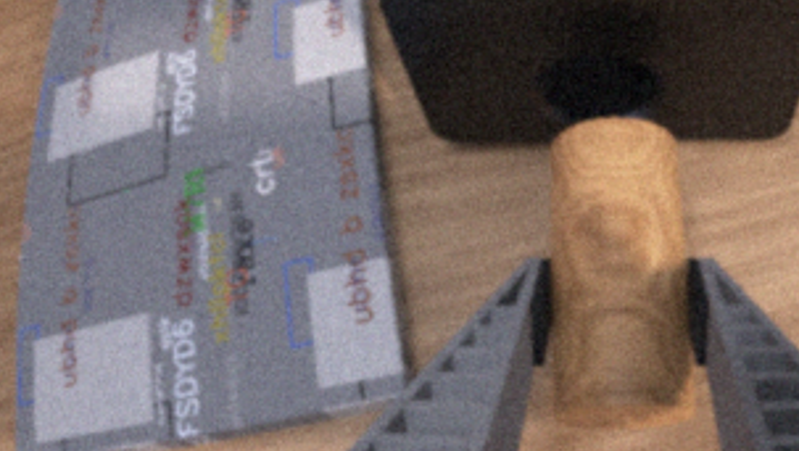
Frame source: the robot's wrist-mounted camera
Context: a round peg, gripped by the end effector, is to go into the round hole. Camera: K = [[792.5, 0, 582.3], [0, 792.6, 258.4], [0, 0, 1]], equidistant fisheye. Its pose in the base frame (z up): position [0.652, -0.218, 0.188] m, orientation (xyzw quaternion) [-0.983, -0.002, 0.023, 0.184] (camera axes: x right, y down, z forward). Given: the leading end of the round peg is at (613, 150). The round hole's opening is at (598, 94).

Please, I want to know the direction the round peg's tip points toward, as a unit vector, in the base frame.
[-0.04, 1.00, 0.00]
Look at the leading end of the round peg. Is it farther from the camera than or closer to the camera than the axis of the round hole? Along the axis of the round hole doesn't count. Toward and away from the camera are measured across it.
closer
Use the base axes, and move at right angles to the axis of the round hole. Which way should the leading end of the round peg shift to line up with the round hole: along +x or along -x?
-x
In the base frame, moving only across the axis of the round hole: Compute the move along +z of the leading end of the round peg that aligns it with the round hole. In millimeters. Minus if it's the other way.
-3.5
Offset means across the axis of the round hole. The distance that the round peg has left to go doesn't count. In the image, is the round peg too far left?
No
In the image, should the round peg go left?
Yes
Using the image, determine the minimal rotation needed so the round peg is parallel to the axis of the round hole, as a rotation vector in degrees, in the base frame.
[0, 0, -2]
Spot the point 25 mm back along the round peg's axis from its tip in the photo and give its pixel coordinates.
(617, 254)
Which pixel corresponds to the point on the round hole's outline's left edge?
(538, 94)
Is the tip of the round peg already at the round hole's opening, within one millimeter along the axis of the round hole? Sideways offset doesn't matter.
no
